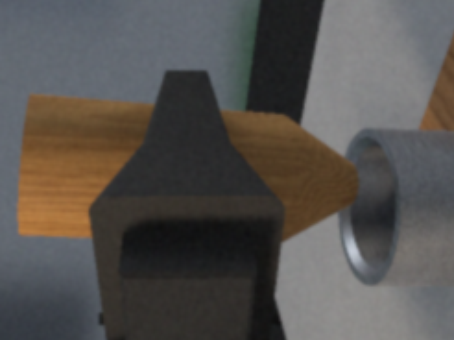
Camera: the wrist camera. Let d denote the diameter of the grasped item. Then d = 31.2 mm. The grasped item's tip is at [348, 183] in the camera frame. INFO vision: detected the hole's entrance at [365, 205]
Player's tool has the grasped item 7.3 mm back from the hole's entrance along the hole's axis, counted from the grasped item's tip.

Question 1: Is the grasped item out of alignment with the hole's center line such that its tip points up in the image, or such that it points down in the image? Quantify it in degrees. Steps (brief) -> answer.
Tip at [348, 183]
50 mm back along its center line: [146, 171]
If it were straight, that would be at [145, 178]
The difference has a component of 6.6 px up in the image
At about 4.28 px/mm, that's 6.6 / 4.28 = 1.5 mm
Its back end leans asin(1.5 / 50) = 2° that way, so its tip points down in the image
=> Down, 2°
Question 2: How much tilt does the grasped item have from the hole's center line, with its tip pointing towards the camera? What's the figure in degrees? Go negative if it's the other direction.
-6
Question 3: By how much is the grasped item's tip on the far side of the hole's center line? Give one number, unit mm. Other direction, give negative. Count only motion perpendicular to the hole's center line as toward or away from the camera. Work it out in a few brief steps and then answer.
Tip at [348, 183], hole at [365, 205]
Gap along the axis ≈ 7.3 mm
Pushed straight in, it lands at [376, 184]
Its miss has a component of 12.0 px closer to the camera
Scale that way ≈ 1.61 px/mm
Offset = 12.0 / 1.61 = 7.5 mm
=> -7.5
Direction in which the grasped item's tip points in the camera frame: [0.98, 0.07, 0.19]
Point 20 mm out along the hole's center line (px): [289, 204]
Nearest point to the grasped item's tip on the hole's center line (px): [337, 205]
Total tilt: 6°
